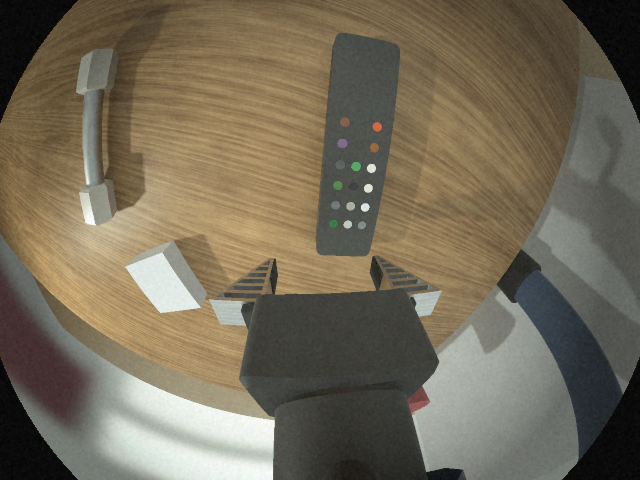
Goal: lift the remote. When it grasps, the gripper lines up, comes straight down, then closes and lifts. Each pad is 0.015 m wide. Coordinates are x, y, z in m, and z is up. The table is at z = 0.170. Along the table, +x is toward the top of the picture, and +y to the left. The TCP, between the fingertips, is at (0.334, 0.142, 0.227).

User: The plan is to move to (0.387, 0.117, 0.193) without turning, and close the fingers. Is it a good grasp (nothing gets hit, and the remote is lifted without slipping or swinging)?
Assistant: No

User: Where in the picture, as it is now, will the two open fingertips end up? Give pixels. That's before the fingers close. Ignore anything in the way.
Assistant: (310, 177) and (396, 179)

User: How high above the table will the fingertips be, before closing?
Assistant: 0.023 m
